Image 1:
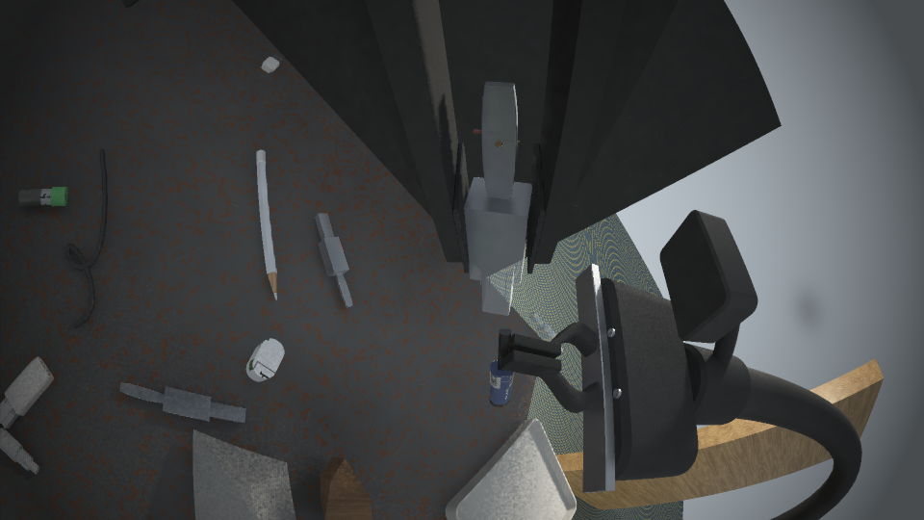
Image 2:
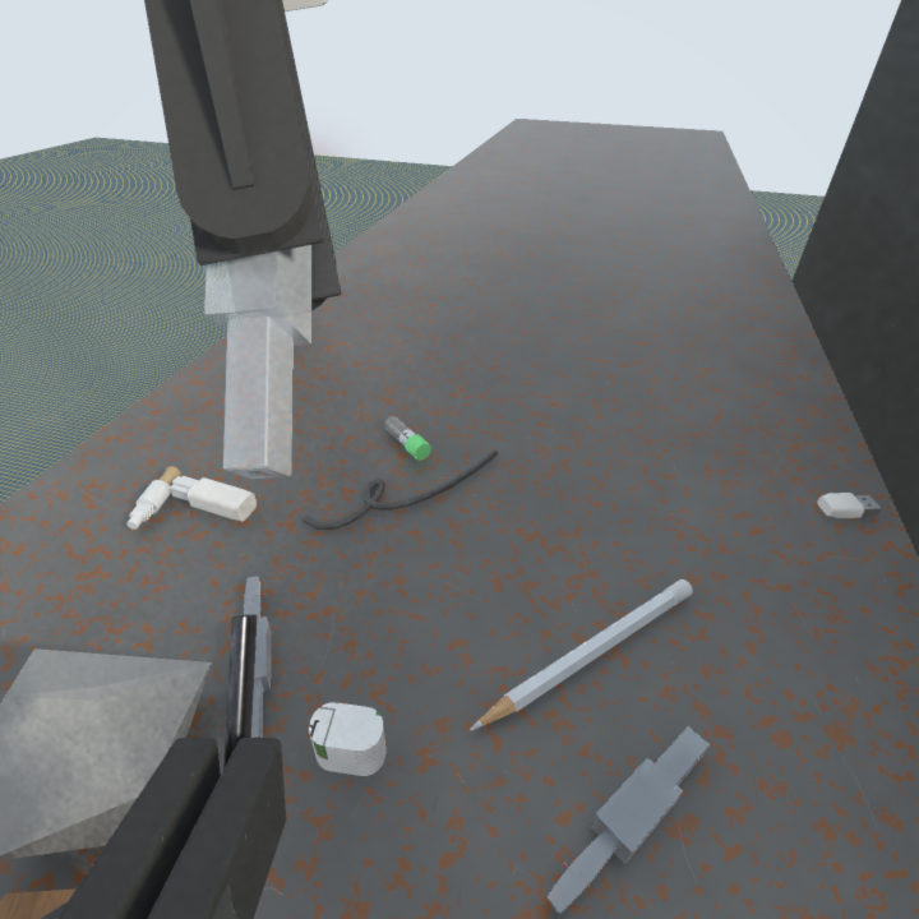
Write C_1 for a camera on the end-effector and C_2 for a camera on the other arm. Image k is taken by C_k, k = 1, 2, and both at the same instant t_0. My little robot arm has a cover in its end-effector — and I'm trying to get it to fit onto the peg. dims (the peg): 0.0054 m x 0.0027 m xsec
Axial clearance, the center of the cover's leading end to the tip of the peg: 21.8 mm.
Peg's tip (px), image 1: (505, 331)
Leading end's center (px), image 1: (497, 305)
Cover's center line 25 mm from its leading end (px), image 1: (498, 266)
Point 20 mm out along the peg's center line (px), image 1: (507, 307)
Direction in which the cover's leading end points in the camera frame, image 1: [0.07, 0.59, 0.80]
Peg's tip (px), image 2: (244, 616)
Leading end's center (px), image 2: (258, 473)
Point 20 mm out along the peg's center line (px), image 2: (252, 481)
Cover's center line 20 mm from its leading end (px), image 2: (261, 355)
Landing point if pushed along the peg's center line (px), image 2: (251, 614)
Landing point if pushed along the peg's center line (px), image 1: (496, 331)
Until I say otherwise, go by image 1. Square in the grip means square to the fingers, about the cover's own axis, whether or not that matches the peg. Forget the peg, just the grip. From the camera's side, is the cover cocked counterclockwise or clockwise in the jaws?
clockwise
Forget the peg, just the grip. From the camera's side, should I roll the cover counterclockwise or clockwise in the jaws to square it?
counterclockwise
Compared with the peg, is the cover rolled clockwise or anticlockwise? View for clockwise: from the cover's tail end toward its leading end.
Clockwise
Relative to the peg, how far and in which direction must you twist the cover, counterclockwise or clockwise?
Twist it 9.3° counterclockwise.
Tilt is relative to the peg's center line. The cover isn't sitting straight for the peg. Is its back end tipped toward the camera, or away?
Toward
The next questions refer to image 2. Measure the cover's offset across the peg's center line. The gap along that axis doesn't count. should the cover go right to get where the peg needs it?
no
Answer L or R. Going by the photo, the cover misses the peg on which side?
R
